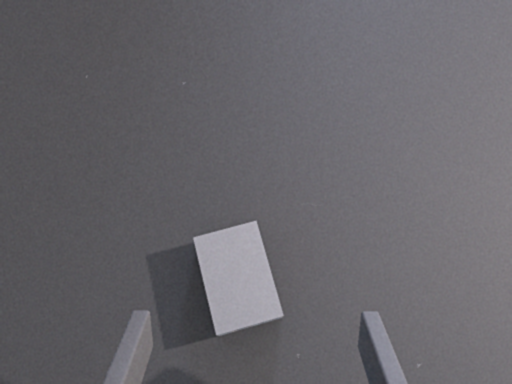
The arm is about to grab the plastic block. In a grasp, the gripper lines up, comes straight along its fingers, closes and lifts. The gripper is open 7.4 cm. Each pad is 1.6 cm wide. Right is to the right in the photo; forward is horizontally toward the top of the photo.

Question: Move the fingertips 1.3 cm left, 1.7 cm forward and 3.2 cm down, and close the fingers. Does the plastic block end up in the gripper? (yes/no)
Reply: yes

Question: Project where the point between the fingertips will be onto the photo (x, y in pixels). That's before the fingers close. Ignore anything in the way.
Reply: (226, 291)

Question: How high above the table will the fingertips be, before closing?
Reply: 1.4 cm
